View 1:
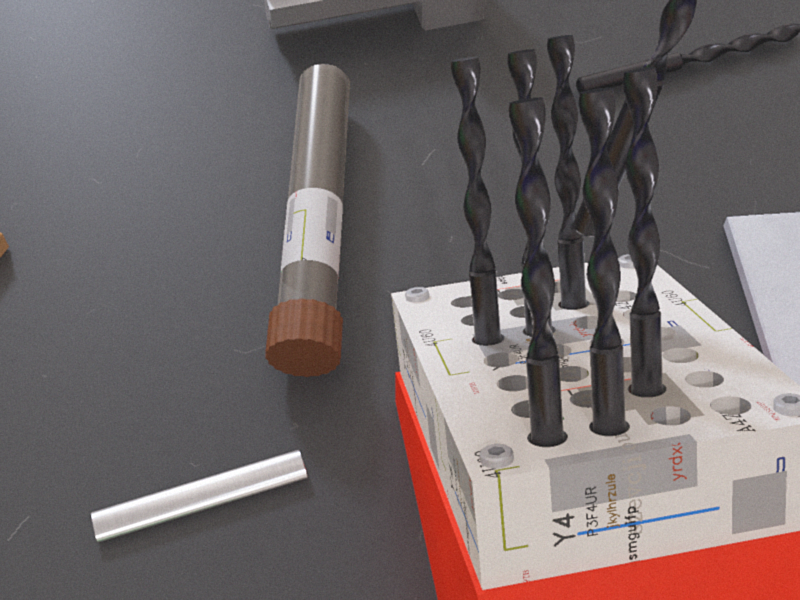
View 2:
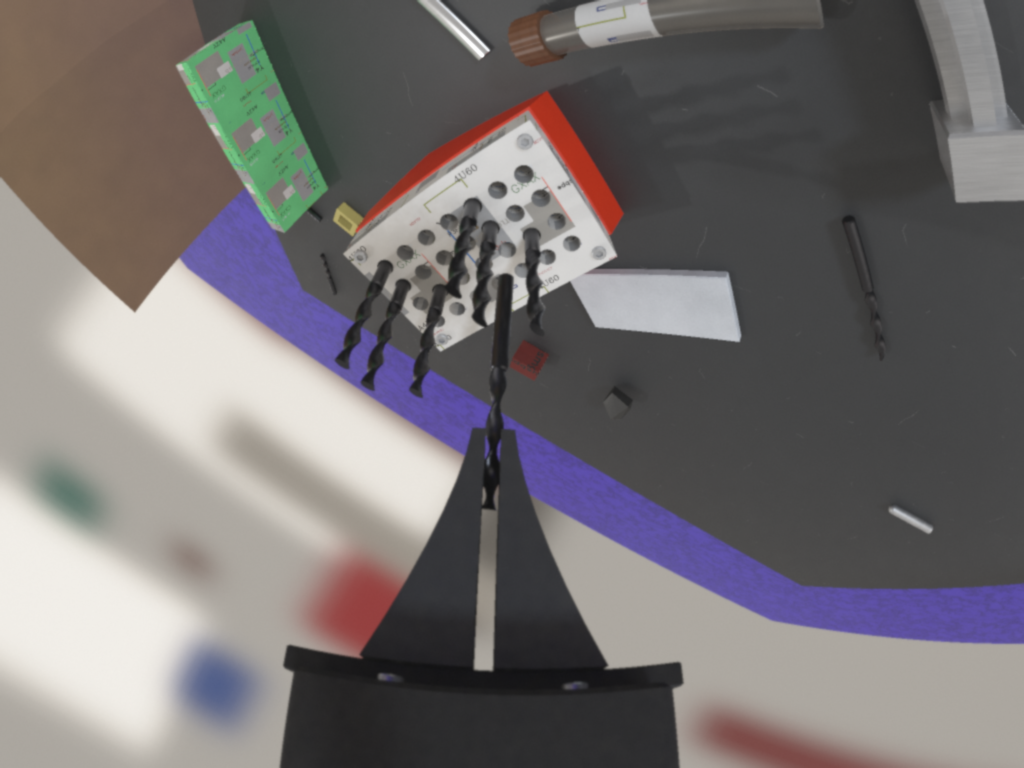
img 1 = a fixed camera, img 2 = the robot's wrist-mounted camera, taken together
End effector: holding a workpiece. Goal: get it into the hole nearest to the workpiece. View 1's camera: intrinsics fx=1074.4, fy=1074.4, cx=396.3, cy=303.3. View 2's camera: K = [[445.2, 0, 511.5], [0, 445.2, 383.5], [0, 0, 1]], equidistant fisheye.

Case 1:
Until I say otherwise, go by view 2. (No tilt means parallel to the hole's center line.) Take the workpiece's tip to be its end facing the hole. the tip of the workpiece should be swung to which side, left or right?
left
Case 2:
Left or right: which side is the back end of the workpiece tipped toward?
Left
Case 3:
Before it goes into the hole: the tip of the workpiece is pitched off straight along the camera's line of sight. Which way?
Toward the lens
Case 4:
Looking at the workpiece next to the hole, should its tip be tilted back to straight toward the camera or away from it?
Its tip should be tilted back away from the camera.
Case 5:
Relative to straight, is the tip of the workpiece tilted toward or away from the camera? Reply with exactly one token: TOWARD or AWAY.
TOWARD
